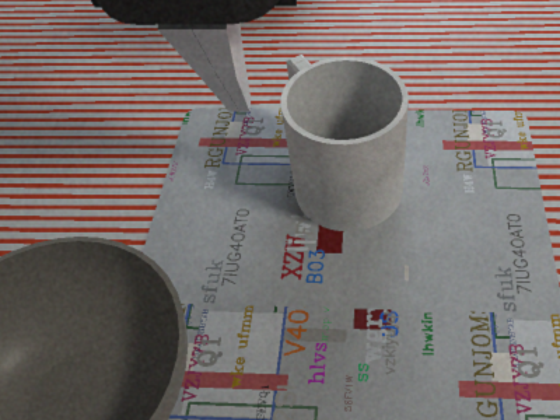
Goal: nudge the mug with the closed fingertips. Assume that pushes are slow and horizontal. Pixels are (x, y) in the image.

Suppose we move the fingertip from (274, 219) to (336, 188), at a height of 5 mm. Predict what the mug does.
It slides, and turns counterclockwise by about 15° (seen from above).
